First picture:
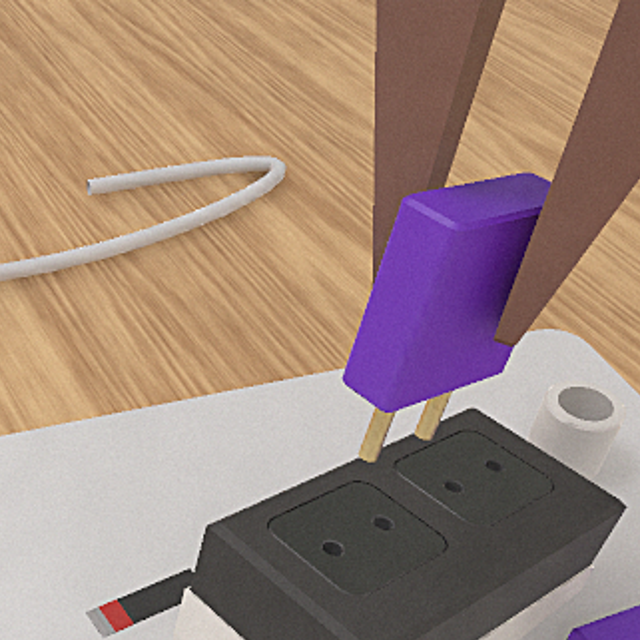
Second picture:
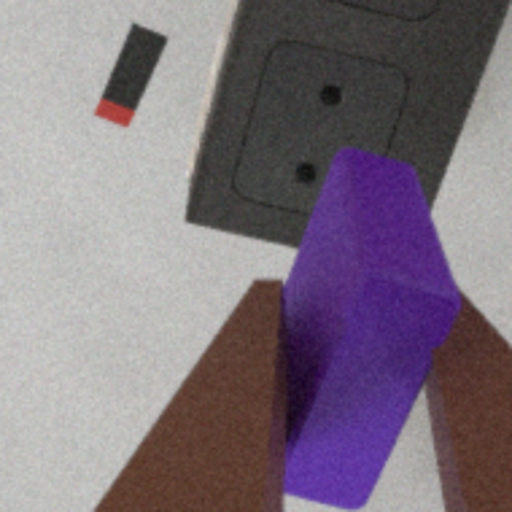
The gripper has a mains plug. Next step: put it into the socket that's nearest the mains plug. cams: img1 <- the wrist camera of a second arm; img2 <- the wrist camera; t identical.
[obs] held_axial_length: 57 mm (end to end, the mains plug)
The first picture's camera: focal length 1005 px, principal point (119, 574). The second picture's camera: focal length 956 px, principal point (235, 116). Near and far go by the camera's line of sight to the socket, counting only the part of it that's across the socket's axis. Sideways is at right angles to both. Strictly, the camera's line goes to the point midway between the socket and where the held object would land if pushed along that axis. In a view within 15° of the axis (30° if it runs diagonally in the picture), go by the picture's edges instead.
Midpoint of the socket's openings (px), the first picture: (358, 534)
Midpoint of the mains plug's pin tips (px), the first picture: (395, 446)
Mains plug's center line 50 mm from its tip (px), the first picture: (481, 234)
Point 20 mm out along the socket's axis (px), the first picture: (384, 469)
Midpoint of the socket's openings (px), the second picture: (318, 135)
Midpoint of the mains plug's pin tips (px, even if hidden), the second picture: (331, 203)
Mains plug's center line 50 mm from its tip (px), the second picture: (357, 366)
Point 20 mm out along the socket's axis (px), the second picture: (325, 175)
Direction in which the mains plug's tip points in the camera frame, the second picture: [0.02, -0.38, 0.92]
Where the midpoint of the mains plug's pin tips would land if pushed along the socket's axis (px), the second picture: (322, 143)
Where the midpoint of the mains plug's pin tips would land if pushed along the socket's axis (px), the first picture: (357, 540)
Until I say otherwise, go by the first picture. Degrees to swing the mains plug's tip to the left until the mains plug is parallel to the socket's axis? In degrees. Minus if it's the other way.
0
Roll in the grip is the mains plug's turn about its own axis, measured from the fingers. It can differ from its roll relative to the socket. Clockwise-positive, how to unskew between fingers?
-23°
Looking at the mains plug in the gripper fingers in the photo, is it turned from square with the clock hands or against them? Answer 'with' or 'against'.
with
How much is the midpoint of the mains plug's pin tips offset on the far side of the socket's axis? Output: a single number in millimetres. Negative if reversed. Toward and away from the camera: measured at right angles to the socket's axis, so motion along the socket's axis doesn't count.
-2.1
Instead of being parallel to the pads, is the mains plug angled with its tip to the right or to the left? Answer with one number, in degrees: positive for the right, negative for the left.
-3
